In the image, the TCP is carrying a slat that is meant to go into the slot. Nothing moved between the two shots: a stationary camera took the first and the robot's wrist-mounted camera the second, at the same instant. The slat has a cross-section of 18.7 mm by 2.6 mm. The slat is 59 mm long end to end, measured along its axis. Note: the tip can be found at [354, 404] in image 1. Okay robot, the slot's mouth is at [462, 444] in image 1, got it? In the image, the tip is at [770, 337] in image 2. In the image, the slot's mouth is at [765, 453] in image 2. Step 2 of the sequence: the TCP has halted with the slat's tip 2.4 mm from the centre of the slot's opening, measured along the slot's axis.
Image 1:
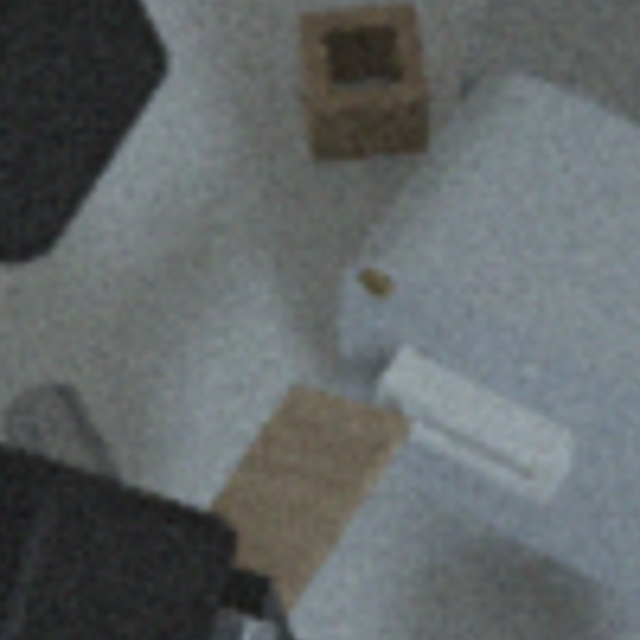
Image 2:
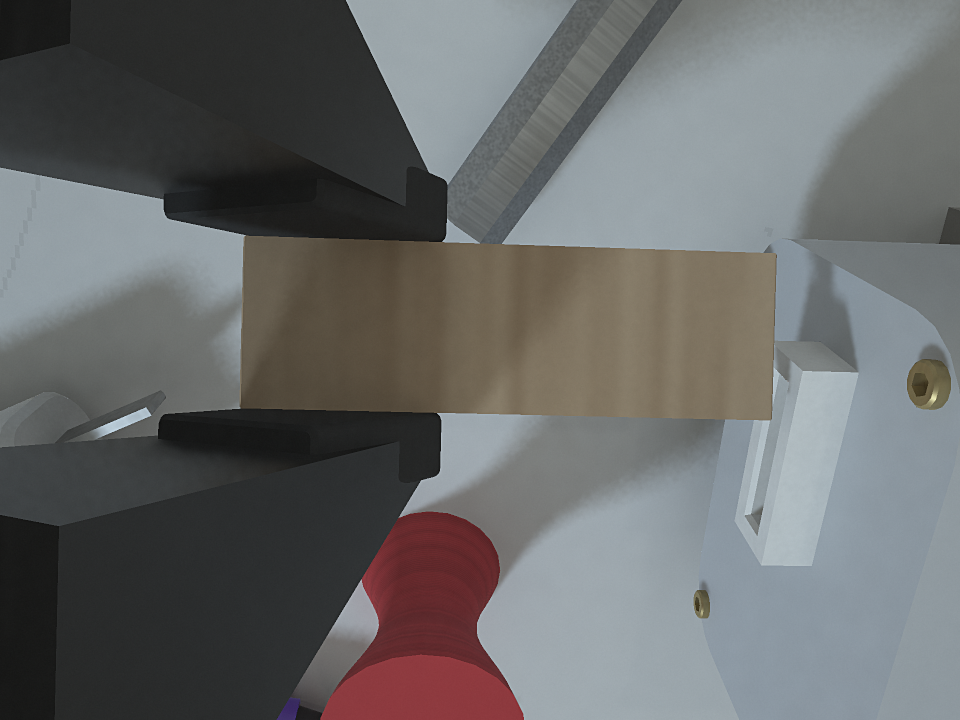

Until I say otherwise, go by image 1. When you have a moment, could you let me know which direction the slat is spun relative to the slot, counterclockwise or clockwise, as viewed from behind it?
Counterclockwise

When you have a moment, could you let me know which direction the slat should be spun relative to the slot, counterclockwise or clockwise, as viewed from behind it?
Clockwise

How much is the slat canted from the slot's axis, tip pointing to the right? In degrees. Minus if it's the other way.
0
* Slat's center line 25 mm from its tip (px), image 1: [257, 547]
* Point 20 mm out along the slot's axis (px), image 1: [386, 558]
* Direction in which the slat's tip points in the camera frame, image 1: [0.50, -0.79, 0.34]
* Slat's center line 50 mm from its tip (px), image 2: [327, 324]
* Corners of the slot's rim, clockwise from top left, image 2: [774, 373], [786, 385], [756, 529], [746, 514]
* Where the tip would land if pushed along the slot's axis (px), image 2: [790, 337]
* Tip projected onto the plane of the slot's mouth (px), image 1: [363, 391]

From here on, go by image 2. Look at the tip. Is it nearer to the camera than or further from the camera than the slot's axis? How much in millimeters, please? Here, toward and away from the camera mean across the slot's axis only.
Nearer, 6.7 mm
